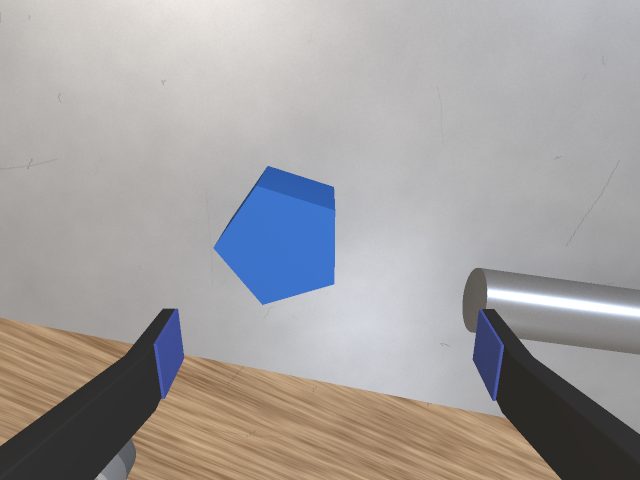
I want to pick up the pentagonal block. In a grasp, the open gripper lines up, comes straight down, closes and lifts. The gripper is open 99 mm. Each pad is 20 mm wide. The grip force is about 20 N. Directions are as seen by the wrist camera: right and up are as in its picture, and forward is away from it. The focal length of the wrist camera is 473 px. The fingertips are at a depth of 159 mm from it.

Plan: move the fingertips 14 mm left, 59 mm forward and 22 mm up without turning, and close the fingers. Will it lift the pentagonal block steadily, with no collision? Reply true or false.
true

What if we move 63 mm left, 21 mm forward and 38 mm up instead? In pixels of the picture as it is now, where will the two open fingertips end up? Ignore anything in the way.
(33, 223) and (291, 223)

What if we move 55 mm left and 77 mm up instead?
(20, 105) and (312, 103)
